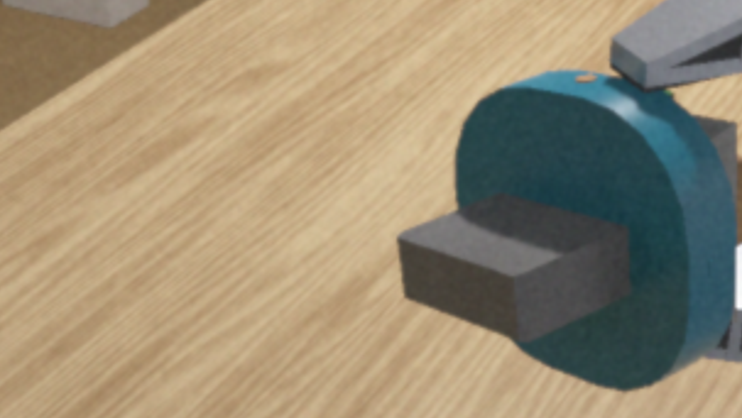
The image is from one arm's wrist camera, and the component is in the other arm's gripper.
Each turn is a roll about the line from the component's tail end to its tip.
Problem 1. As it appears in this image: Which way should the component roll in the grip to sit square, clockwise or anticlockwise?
Clockwise
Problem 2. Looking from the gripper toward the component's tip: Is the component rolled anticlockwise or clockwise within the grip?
Clockwise
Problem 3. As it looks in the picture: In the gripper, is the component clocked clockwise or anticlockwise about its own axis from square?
Anticlockwise
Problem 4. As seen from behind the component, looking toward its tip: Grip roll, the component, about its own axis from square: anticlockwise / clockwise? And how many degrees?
11° clockwise
